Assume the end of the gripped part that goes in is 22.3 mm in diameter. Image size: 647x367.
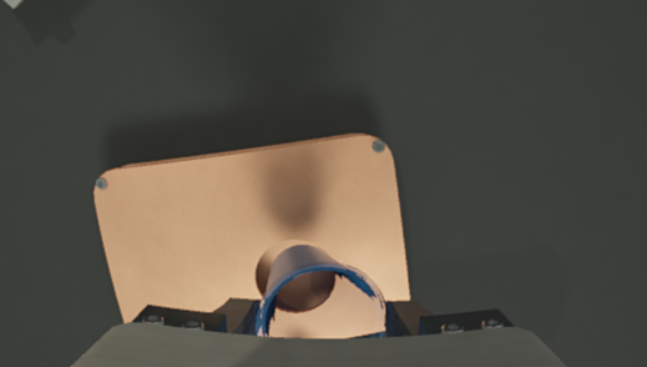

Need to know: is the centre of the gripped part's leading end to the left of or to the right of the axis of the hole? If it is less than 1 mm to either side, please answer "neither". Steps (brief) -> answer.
Leading end at (301, 274), hole at (295, 277)
Gap along the axis ≈ 19.1 mm
Pushed straight in, it lands at (301, 256)
Its miss has a component of 6.1 px to the right
Scale that way ≈ 2.55 px/mm
Offset = 6.1 / 2.55 = 2.4 mm
Answer: right
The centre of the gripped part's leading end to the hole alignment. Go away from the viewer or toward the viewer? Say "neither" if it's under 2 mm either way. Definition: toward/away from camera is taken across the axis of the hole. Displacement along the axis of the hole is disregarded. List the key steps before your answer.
Leading end at (301, 274), hole at (295, 277)
Gap along the axis ≈ 19.1 mm
Pushed straight in, it lands at (301, 256)
Its miss has a component of 20.8 px toward the viewer
Scale that way ≈ 2.33 px/mm
Offset = 20.8 / 2.33 = 8.9 mm
Answer: away
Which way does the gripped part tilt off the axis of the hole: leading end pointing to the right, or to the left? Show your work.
Leading end at (301, 274)
30 mm back along its center line: (317, 310)
If it were straight, that would be at (303, 312)
The difference has a component of 13.5 px to the right
At about 3.59 px/mm, that's 13.5 / 3.59 = 3.8 mm
Its tail end leans asin(3.8 / 30) = 7° that way, so its leading end points to the left
Answer: left
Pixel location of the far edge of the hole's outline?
(296, 313)
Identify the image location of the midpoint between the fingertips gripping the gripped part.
(322, 313)
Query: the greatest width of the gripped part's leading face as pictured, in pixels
64 px
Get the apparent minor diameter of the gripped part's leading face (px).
57 px
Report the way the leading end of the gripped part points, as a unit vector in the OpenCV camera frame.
[-0.18, 0.06, 0.98]
